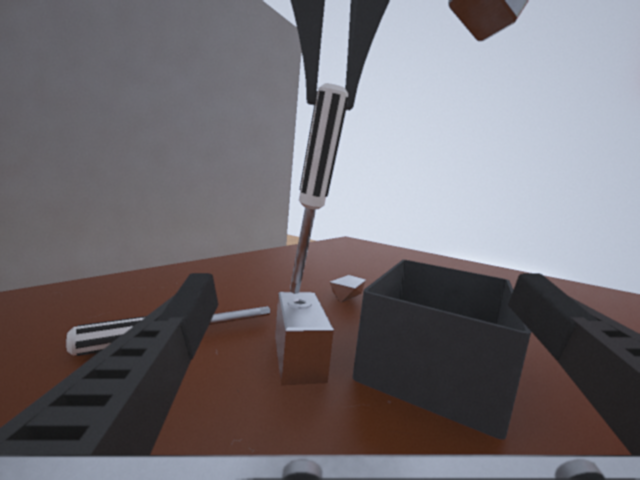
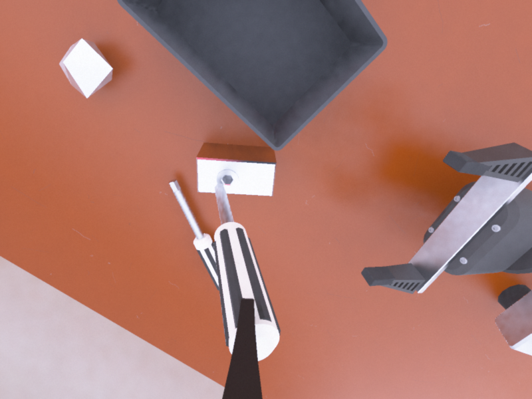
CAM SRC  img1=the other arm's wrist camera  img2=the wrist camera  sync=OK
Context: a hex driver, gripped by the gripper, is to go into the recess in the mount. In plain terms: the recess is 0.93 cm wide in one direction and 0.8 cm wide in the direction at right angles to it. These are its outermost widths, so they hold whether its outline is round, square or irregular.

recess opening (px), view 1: (299, 301)
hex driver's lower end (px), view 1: (294, 291)
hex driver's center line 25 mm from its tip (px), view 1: (299, 263)
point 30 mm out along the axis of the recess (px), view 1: (303, 264)
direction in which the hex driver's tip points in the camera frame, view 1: [-0.20, 0.92, 0.35]
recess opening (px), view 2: (227, 180)
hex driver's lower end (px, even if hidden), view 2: (219, 187)
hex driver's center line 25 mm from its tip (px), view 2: (222, 200)
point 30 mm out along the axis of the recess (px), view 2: (224, 197)
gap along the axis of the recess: 6.0 mm
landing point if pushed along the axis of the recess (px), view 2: (220, 184)
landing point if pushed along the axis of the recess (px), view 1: (293, 298)

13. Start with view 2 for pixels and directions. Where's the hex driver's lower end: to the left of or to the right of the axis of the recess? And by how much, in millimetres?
5.2 mm left

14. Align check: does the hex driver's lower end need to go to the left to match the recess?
no

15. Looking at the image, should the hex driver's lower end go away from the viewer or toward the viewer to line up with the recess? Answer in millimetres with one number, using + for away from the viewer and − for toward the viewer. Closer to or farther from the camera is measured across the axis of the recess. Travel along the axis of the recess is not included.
-5.2

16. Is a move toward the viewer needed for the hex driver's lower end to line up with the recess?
yes

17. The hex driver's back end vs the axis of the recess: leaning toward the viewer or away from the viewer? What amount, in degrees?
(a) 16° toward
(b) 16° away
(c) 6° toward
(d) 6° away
c

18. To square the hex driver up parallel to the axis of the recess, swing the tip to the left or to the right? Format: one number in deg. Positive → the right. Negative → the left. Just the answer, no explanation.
+10

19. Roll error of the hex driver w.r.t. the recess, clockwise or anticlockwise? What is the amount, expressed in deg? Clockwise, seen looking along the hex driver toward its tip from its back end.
5° clockwise

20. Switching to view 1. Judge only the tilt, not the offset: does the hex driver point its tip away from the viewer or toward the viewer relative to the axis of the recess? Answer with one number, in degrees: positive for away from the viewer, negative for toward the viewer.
+11

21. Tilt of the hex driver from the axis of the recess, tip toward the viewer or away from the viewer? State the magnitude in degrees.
11° away
